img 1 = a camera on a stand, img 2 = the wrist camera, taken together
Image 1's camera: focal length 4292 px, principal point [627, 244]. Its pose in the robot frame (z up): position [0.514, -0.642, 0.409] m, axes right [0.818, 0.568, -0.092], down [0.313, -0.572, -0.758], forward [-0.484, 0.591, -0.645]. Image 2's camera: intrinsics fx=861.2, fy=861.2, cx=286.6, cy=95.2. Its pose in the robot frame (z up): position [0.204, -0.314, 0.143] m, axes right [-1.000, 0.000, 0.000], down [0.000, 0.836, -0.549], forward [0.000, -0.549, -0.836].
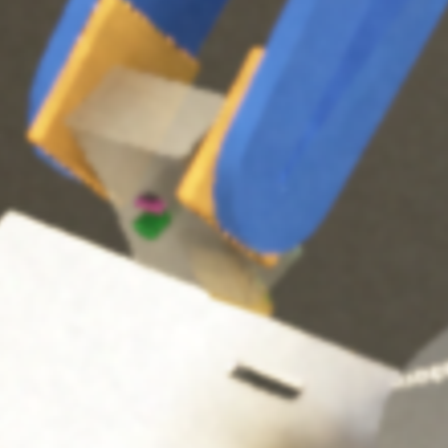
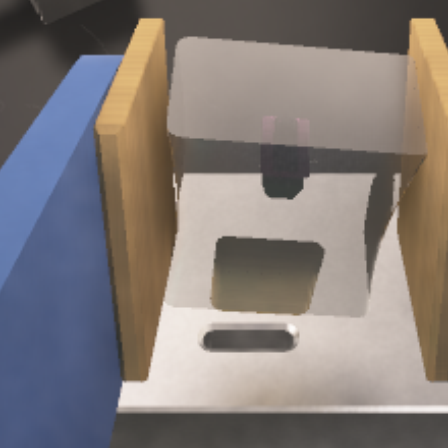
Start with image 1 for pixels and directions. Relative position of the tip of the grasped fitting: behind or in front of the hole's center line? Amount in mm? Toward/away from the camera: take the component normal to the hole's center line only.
behind, 2.6 mm
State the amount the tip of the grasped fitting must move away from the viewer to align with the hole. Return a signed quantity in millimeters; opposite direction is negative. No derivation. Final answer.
-2.6
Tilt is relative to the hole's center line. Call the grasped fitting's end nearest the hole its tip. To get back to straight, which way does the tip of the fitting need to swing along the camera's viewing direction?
Away from the camera
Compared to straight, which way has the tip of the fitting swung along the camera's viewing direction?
Toward the camera
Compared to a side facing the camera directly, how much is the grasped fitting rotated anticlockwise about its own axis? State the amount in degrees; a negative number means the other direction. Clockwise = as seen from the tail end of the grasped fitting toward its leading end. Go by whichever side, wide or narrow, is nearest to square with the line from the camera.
33.8
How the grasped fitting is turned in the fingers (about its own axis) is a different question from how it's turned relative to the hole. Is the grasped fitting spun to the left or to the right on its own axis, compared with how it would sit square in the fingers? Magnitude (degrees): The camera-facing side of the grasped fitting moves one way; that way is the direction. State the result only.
0.0°
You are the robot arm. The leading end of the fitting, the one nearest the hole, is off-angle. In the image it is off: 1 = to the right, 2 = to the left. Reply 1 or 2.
1
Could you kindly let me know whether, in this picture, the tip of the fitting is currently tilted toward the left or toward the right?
The tip is tilted toward the right.
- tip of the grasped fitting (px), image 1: [241, 303]
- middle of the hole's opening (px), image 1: [264, 379]
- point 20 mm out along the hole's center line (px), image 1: [227, 278]
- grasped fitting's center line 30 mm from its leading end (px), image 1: [160, 139]
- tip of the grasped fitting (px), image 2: [259, 304]
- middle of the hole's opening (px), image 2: [248, 337]
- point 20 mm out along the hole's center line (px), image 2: [242, 250]
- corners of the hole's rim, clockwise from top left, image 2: [203, 327], [293, 327], [293, 346], [202, 346]
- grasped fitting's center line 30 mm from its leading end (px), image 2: [293, 132]
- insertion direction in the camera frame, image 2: [0.00, 0.67, 0.74]
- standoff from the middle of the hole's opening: 12.1 mm
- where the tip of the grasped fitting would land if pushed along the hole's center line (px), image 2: [262, 353]
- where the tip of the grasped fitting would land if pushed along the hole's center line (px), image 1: [263, 364]
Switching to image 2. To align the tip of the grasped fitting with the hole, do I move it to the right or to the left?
left
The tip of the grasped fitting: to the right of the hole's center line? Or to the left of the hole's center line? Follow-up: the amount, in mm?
right, 1.5 mm
